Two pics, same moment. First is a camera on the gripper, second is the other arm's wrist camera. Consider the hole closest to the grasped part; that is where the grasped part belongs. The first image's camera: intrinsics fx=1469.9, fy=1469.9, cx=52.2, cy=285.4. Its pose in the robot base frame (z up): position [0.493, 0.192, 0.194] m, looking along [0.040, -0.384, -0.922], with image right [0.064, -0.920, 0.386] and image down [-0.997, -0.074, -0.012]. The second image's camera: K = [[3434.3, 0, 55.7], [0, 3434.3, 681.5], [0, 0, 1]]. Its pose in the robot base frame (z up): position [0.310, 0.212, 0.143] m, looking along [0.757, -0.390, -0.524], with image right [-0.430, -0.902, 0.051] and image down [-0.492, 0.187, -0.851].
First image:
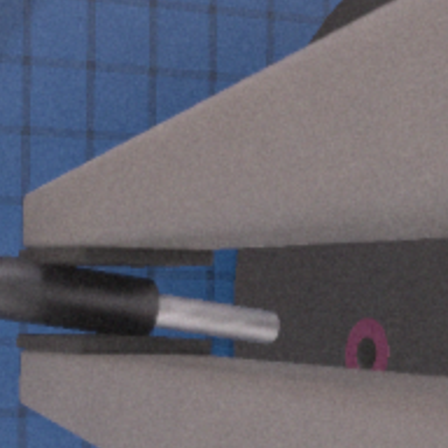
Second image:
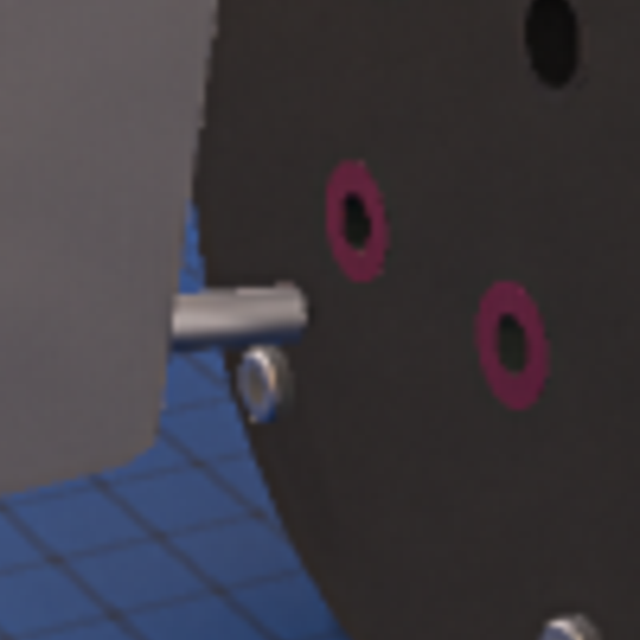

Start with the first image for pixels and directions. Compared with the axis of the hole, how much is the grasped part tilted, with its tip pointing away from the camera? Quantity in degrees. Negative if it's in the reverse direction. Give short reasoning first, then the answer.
Tip at (273,328)
30 mm back along its center line: (51,294)
If it were straight, that would be at (45,311)
The difference has a component of 4.6 px towards the camera
At about 3.39 px/mm, that's 4.6 / 3.39 = 1.4 mm
Its rear end leans asin(1.4 / 30) = 3° that way, so its tip points away from the camera
Final answer: 3
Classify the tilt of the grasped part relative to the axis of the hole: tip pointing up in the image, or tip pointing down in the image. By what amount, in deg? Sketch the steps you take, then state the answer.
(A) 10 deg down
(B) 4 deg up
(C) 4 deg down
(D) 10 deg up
Tip at (273,328)
30 mm back along its center line: (51,294)
If it were straight, that would be at (45,311)
The difference has a component of 17.0 px up in the image
At about 8.86 px/mm, that's 17.0 / 8.86 = 1.9 mm
Its rear end leans asin(1.9 / 30) = 4° that way, so its tip points down in the image
Final answer: C
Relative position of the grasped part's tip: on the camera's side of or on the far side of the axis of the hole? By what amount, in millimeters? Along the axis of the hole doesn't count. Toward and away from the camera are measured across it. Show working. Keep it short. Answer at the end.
The first image: tip at (273,328), hole at (366,354)
The second image: tip at (300,313), hole at (512,345)
Let g be the gap along the axis, d the offset away from the first image's camera, and s the offset downward in the first image
s ≈ -2.4 mm
In the first image it looks 11.2 mm out along the axis: 0.82 g + 0.57 d = 11.2
In the second image it looks -4.7 mm across the axis (down is positive): 0.86 d + 0.52 s = -4.7
Solving: g = 16.4 mm, d = -4.0 mm
Final answer: Camera's side, 4.0 mm
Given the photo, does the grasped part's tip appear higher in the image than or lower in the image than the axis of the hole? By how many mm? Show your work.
Tip at (273,328), hole at (366,354)
Gap along the axis ≈ 16.4 mm
Pushed straight in, it lands at (386,336)
Its miss has a component of 19.1 px up in the image
Scale that way ≈ 7.9 px/mm
Offset = 19.1 / 7.9 = 2.4 mm
Final answer: Higher, 2.4 mm
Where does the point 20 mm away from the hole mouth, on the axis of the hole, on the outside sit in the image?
(229,345)
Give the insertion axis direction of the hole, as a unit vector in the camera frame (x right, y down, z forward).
[0.92, 0.07, 0.38]
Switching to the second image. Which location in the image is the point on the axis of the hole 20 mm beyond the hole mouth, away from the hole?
(267,387)
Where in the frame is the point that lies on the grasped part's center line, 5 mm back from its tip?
(235,318)
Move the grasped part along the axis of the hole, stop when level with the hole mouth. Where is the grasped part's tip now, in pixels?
(501,280)
